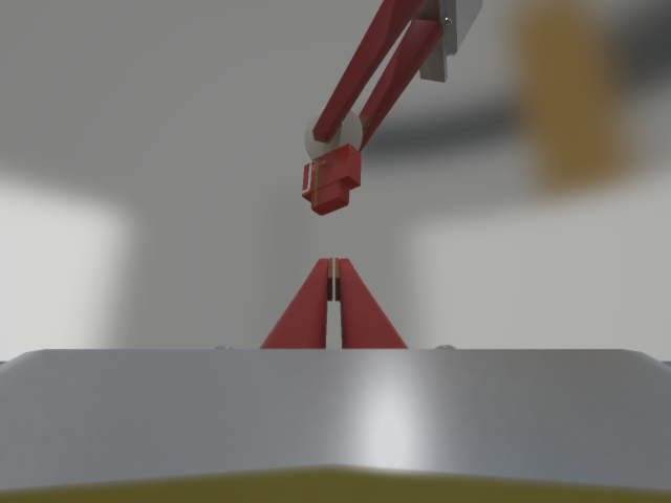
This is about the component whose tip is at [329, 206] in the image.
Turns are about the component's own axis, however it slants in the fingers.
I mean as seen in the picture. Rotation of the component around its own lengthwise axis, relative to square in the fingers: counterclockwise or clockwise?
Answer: Counterclockwise
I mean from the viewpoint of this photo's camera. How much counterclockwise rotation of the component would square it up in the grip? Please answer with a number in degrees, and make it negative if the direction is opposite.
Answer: -23
